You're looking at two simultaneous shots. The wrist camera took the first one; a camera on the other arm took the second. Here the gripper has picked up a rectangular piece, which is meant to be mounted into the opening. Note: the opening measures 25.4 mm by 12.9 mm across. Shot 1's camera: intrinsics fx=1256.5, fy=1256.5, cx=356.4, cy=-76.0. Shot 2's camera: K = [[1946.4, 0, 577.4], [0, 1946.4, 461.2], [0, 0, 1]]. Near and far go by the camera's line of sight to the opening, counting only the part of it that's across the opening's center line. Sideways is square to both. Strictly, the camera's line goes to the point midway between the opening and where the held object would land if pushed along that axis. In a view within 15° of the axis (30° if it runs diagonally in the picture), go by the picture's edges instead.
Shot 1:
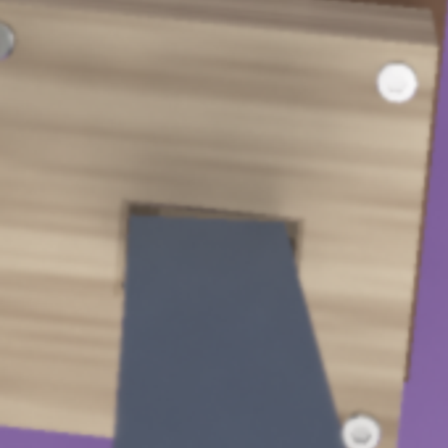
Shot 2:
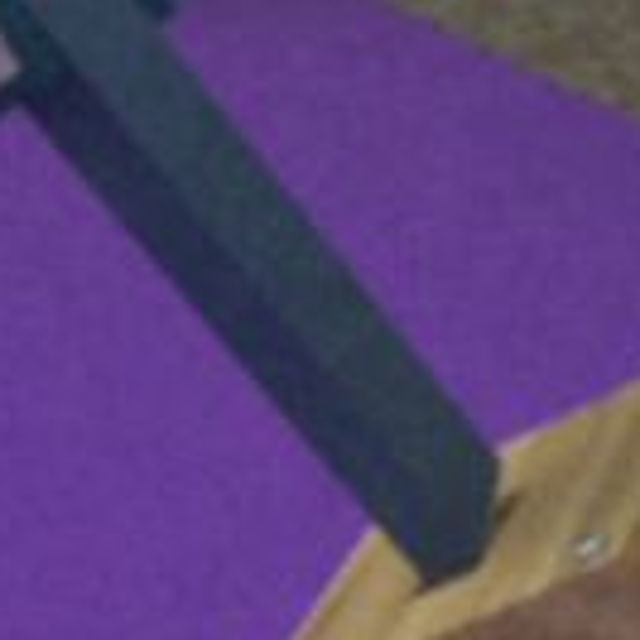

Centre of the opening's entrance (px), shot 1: [208, 257]
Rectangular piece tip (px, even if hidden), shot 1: [204, 248]
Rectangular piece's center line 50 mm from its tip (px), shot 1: [220, 418]
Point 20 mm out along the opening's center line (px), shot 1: [186, 310]
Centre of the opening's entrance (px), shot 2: [464, 543]
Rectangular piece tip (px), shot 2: [468, 526]
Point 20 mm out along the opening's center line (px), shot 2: [390, 431]
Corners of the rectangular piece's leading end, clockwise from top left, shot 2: [460, 495], [501, 475], [477, 558], [434, 578]
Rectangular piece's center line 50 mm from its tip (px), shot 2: [254, 264]
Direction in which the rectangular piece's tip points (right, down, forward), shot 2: [0.55, 0.72, 0.42]
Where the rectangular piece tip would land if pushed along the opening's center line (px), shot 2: [476, 537]
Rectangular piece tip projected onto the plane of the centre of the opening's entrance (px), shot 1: [206, 243]
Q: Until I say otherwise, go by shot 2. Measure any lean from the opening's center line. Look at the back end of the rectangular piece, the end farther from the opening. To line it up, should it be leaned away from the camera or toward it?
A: Away
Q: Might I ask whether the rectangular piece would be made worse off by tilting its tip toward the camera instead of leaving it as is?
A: No
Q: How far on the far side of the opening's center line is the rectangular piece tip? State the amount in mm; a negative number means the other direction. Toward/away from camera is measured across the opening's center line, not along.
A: -0.6
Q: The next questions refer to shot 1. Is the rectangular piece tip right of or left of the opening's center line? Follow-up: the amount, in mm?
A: Left, 1.0 mm
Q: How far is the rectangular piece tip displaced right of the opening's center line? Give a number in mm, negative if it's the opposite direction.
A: -1.0
